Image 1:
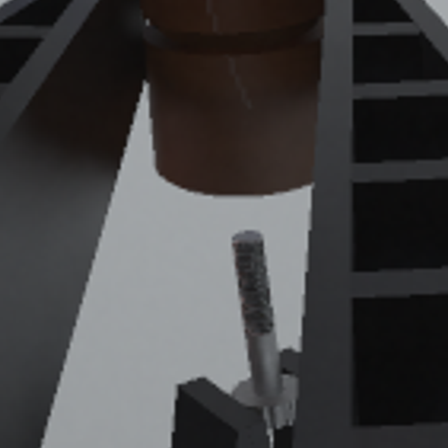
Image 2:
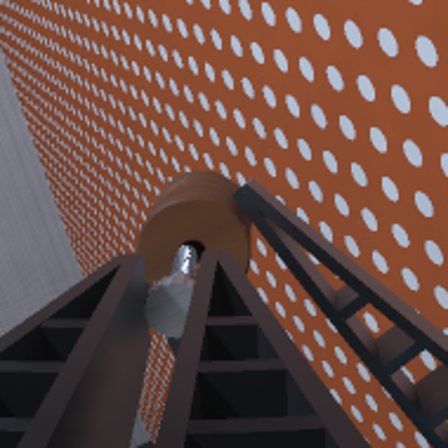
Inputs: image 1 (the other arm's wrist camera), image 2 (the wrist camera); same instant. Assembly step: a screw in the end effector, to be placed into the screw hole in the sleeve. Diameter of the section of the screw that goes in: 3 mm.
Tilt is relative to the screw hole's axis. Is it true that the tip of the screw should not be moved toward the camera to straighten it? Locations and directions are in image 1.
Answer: No
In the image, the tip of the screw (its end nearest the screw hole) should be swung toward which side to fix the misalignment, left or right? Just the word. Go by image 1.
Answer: right
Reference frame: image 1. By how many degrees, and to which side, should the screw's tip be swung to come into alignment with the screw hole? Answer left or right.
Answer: 2 degrees, right
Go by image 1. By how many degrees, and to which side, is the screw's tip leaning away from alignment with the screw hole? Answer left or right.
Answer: 2 degrees, left
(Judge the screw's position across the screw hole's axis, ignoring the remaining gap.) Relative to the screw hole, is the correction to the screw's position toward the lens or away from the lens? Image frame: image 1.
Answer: Toward the lens
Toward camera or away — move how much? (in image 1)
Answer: 2 mm toward the camera.
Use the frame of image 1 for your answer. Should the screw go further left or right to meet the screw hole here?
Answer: right
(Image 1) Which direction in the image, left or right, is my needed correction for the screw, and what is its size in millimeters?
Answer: Right, 1 mm
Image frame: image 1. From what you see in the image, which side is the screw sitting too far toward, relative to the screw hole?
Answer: The left
